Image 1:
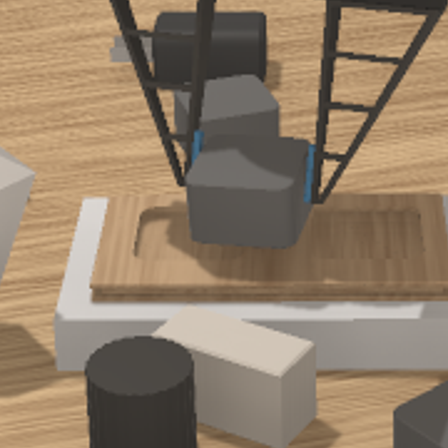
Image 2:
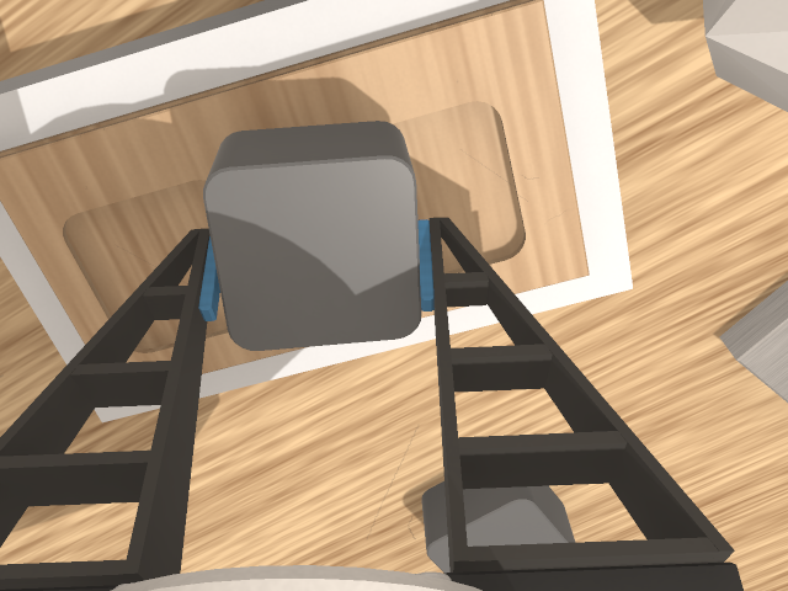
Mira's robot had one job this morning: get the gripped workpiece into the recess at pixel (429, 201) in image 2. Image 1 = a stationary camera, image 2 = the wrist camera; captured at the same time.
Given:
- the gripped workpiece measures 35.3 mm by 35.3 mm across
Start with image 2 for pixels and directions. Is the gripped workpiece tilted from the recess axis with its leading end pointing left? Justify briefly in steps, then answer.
Leading end at (319, 213)
20 mm back along its center line: (318, 256)
If it were straight, that would be at (314, 260)
The difference has a component of 4.3 px right
At about 5.73 px/mm, that's 4.3 / 5.73 = 0.8 mm
Its rear end leans asin(0.8 / 20) = 2° that way, so its leading end points left
So: yes
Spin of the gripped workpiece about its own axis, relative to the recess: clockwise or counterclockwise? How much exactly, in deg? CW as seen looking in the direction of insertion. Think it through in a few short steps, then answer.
Across its leading end, its midline runs from (231, 220) to (405, 206)
Matched to the recess, that would run from (236, 237) to (402, 188)
So it's rolled about 13° clockwise
So: 13 degrees clockwise
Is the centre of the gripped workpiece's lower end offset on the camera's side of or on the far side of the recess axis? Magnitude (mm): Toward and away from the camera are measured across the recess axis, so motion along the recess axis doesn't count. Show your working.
Image 2: leading end at (319, 213), recess at (429, 201)
Image 1: leading end at (253, 219), recess at (191, 232)
Let g be the gap along the axis, d the offset away from image 2's camera, and s the offset to the right in image 2
s ≈ -22.4 mm
In image 2 it looks -2.1 mm out along the axis: 0.4 g + 0.9 d + 0.16 s = -2.1
In image 1 it looks 3.4 mm out along the axis: 0.88 g + 0.45 d + 0.15 s = 3.4
Solving: g = 8.8 mm, d = -2.3 mm
So: 2.3 mm to the camera's side
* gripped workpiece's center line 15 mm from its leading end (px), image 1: (250, 178)
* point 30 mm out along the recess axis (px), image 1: (187, 150)
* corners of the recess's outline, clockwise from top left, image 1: (141, 207), (247, 206), (244, 259), (131, 260)
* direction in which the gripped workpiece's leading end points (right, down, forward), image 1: [0.08, 0.94, 0.33]
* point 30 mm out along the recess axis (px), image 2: (442, 269)
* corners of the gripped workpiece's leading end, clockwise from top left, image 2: (217, 134), (401, 120), (409, 283), (244, 296)
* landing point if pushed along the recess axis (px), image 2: (321, 195)
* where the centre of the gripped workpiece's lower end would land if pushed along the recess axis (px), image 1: (254, 243)
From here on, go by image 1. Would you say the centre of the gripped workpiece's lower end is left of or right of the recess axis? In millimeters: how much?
20.6 mm right
